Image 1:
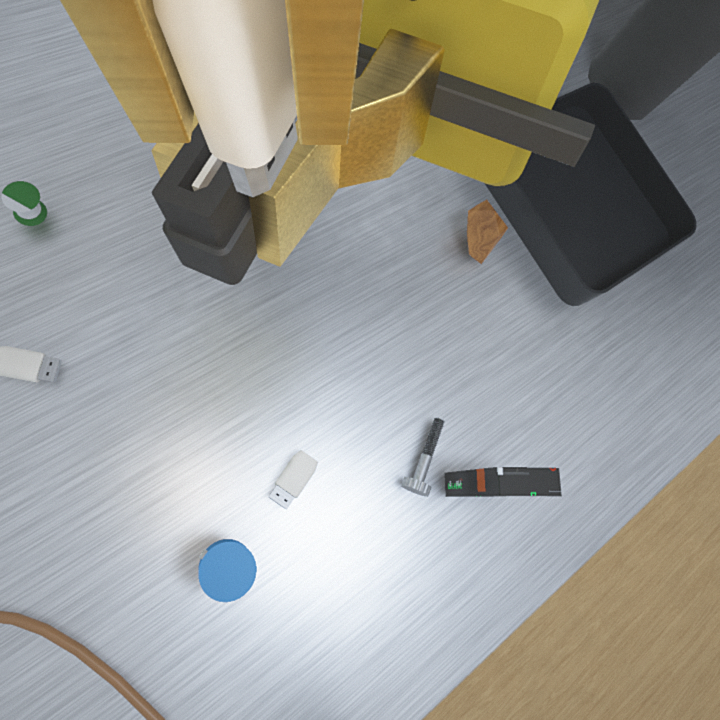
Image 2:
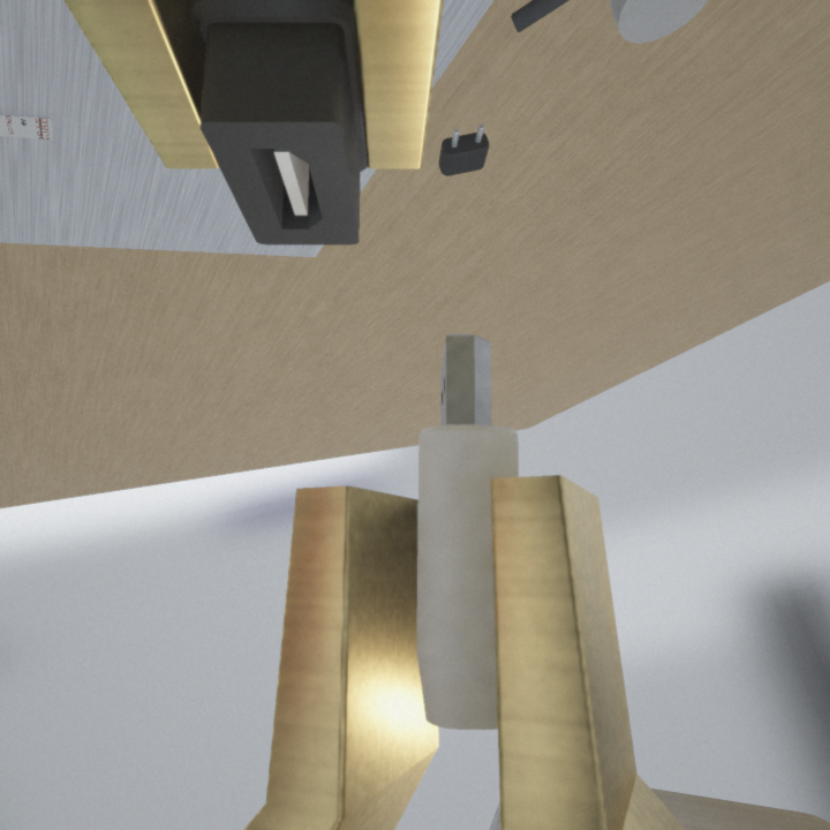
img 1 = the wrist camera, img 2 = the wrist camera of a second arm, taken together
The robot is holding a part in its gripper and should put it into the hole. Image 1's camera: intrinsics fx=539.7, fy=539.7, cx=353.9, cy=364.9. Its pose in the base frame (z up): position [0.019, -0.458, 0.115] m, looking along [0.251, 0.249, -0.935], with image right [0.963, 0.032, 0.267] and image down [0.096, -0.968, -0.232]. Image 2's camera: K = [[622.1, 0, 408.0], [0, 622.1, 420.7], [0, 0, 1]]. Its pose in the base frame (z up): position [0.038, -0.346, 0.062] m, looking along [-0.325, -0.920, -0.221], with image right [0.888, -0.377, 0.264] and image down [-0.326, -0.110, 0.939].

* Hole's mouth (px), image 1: [208, 161]
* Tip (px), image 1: [270, 160]
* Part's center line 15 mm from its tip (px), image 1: [251, 81]
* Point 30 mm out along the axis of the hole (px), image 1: [155, 6]
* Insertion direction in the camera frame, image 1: [-0.02, 0.33, 0.95]
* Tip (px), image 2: [464, 353]
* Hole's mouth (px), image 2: [291, 193]
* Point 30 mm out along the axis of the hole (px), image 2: [279, 485]
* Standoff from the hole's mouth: 15 mm
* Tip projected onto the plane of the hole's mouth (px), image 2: [461, 221]
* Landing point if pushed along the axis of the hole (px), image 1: [282, 219]

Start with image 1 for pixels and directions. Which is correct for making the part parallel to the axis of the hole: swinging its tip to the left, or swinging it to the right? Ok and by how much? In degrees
2 degrees left

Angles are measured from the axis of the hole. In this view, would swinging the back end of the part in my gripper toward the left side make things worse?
Yes

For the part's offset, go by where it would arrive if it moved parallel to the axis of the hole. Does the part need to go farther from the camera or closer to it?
Farther from the camera, by 16 mm.

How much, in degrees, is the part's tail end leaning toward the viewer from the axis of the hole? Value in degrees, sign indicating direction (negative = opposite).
1

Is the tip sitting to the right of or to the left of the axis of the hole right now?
Right

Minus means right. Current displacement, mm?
-10 mm

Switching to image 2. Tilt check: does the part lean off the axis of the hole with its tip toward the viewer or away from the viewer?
Toward
